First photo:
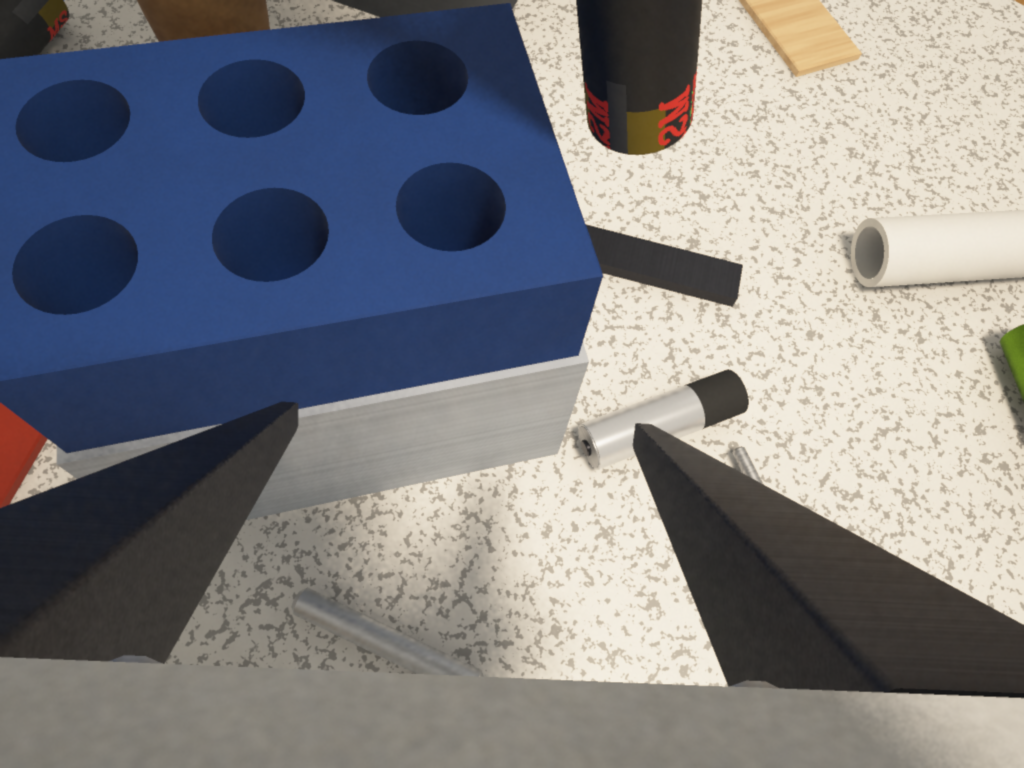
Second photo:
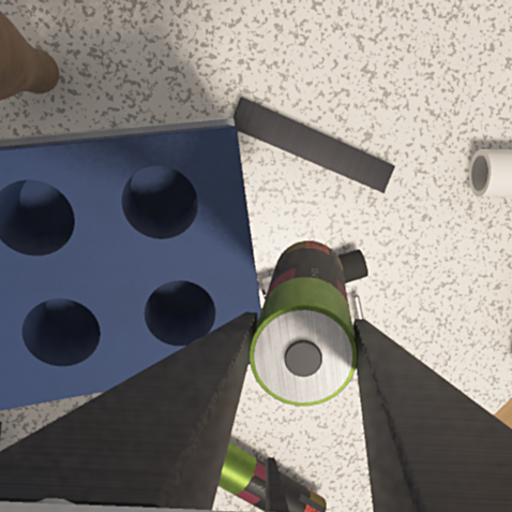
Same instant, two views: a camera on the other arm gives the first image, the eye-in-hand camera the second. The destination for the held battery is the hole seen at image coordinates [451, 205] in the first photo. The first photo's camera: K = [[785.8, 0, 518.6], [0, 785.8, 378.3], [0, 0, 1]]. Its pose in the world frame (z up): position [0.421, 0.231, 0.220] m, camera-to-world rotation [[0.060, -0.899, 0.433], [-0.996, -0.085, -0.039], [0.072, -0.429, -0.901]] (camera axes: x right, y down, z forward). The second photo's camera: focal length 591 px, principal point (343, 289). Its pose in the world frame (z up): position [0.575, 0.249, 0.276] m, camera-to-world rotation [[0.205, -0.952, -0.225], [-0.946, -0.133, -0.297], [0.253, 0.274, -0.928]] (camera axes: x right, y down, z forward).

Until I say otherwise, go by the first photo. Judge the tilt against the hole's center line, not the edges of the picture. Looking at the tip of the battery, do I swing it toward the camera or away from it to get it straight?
Toward
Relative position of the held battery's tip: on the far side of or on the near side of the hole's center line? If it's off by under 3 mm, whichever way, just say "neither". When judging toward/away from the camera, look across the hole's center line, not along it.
far side
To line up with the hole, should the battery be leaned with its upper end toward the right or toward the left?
Its upper end should be leaned toward the right.
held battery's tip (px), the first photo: (639, 114)
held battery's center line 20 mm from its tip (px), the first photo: (639, 32)
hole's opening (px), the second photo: (180, 313)
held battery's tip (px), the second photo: (308, 273)
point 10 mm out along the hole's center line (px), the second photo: (180, 324)
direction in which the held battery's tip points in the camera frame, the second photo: [-0.04, -0.26, 0.97]
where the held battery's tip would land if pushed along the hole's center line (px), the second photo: (303, 267)
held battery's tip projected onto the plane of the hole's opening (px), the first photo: (631, 143)
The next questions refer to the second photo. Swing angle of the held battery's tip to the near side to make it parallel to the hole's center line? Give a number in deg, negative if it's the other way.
5
